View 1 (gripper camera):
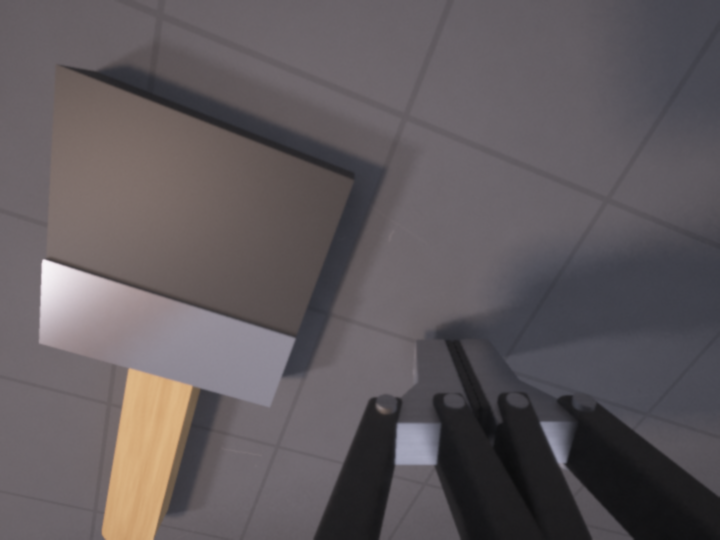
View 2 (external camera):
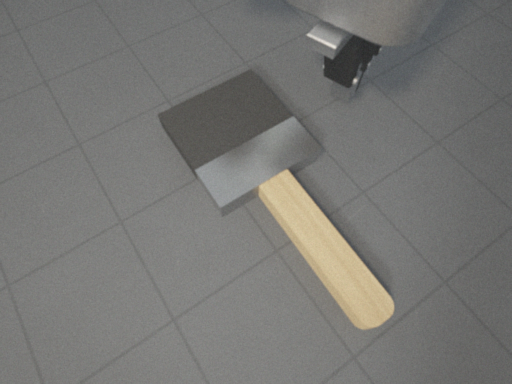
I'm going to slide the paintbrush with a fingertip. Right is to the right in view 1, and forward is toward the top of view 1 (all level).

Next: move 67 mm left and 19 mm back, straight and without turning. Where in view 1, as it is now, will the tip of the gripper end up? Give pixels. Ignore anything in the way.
[239, 406]

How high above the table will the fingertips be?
5 mm

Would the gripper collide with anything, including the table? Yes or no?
Yes

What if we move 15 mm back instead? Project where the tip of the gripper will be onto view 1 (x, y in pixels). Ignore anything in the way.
[445, 396]

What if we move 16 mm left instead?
[396, 357]
